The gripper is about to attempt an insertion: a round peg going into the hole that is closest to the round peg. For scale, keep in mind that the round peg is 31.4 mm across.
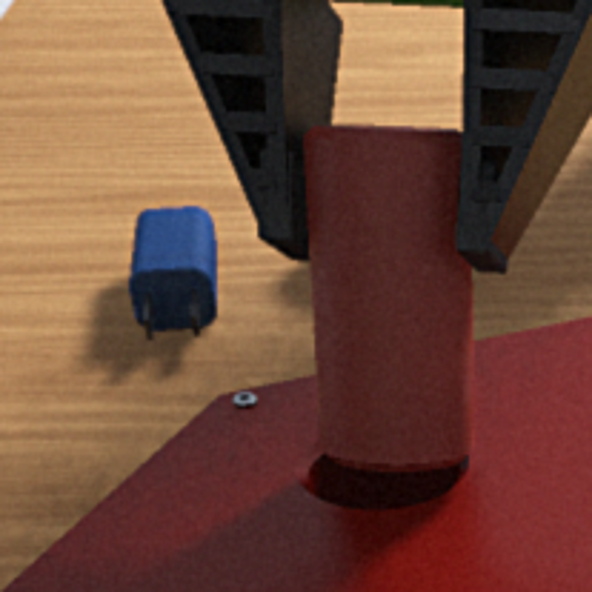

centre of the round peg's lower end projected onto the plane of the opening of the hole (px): (399, 473)
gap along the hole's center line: 4.1 mm
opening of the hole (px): (383, 464)
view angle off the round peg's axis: 77.0 deg
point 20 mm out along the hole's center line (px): (373, 376)
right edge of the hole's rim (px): (459, 458)
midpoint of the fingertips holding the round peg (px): (385, 256)
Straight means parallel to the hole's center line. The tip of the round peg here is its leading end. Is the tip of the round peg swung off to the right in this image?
No.
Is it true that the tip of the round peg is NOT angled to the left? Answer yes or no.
no
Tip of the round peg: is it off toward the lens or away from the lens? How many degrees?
Toward the lens, 16.5°
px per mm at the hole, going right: 4.8
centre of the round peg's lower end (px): (397, 455)
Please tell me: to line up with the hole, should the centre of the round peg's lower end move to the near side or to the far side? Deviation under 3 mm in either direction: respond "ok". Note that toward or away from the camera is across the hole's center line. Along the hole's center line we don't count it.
far side
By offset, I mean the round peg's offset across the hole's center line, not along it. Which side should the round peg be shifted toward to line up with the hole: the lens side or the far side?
the far side
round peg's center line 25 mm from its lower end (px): (393, 330)
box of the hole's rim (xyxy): [306, 426, 459, 504]
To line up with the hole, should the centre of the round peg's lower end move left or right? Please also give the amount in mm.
3.2 mm left
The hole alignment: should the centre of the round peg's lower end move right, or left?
left
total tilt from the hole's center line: 17.0 deg
